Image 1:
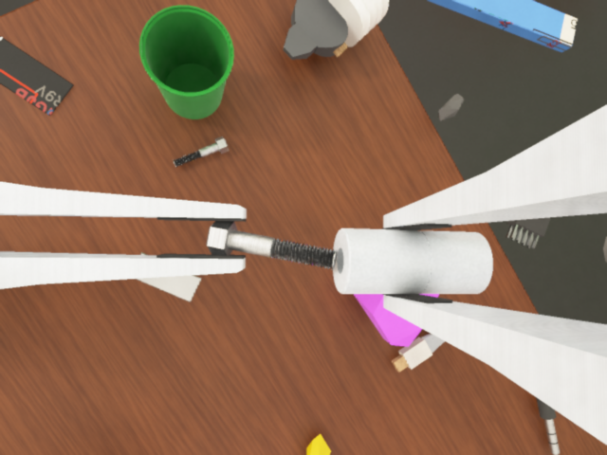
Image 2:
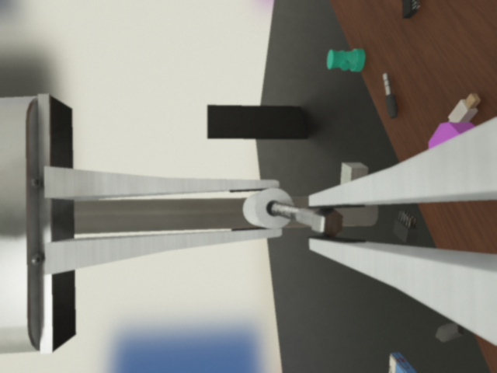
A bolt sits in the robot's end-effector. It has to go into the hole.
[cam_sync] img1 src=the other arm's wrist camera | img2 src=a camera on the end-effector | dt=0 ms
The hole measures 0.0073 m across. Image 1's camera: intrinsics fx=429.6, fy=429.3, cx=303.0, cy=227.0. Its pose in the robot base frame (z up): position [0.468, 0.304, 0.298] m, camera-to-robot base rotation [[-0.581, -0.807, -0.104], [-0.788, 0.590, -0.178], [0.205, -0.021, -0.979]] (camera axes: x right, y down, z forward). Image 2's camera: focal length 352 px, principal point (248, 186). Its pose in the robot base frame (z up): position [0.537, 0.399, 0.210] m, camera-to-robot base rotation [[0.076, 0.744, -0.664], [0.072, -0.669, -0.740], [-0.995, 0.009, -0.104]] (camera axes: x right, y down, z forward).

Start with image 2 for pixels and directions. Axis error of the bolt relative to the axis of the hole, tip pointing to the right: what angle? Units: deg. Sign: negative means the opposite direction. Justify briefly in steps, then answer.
Tip at (277, 208)
30 mm back along its center line: (321, 220)
If it were straight, that would be at (295, 207)
The difference has a component of 27.3 px to the right
At about 2.74 px/mm, that's 27.3 / 2.74 = 10.0 mm
Its tail end leans asin(10.0 / 30) = 19° that way, so its tip points to the left
=> -19

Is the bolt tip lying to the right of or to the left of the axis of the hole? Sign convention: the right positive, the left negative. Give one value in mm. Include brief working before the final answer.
Tip at (277, 208), hole at (274, 208)
Gap along the axis ≈ 1.1 mm
Pushed straight in, it lands at (276, 208)
Its miss has a component of 2.7 px to the right
Scale that way ≈ 2.25 px/mm
Offset = 2.7 / 2.25 = 1.2 mm
=> 1.2

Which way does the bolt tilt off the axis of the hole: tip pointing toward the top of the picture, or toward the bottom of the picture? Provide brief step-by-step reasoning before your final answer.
Tip at (277, 208)
30 mm back along its center line: (321, 220)
If it were straight, that would be at (295, 207)
The difference has a component of 13.3 px toward the bottom of the picture
At about 2.84 px/mm, that's 13.3 / 2.84 = 4.7 mm
Its tail end leans asin(4.7 / 30) = 9° that way, so its tip points toward the top of the picture
=> up
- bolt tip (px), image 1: (335, 260)
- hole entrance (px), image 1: (340, 260)
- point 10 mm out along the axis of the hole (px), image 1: (304, 260)
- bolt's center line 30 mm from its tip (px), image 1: (234, 240)
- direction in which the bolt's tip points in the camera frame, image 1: [0.97, 0.18, -0.16]
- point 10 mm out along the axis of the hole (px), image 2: (279, 208)
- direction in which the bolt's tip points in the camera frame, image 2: [-0.45, -0.09, 0.89]
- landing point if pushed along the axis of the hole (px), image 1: (339, 260)
